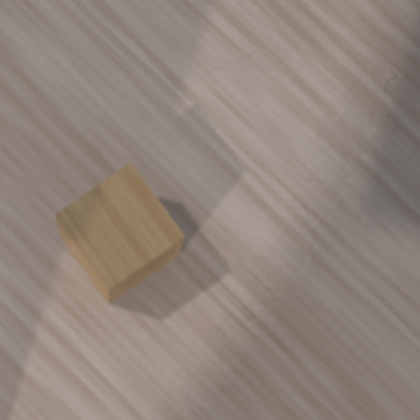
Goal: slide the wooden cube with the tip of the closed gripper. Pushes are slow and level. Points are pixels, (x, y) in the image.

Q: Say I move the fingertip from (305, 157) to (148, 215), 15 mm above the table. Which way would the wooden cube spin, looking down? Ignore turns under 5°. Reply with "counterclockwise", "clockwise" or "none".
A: none
